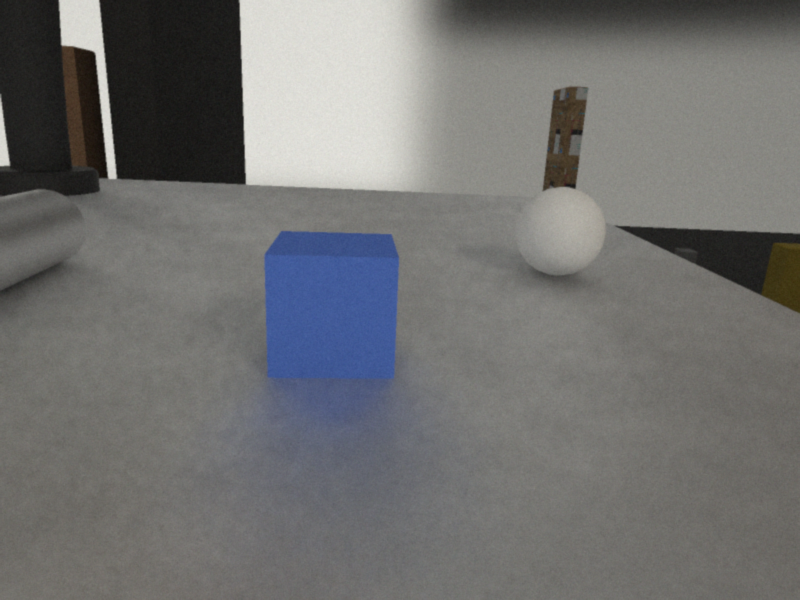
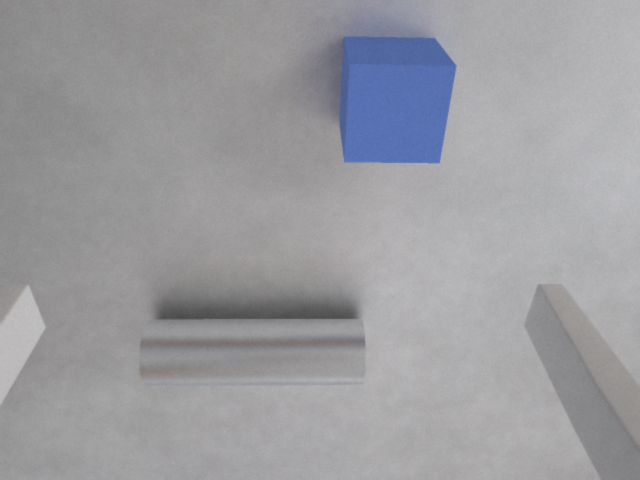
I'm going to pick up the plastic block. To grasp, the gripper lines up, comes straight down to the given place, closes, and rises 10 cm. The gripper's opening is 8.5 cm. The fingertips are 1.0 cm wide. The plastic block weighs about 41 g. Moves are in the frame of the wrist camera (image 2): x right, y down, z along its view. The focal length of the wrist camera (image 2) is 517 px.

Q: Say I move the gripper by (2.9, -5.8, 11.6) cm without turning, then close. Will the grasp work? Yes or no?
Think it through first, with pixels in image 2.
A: Open fingertips: (272, 120) and (485, 122)
Their height above the table: 1.4 cm
Way in: clear.
The fingers overlap it by 2.2 cm from their tips.
Width at the pads: 3.5 cm
Once gripped, the pads press on it head-on.
Weight: about 41 g
Center of mass: (390, 98), 1.1 cm horizontally from the middle of where it's gripped
The pads can hold that.
Answer: Yes
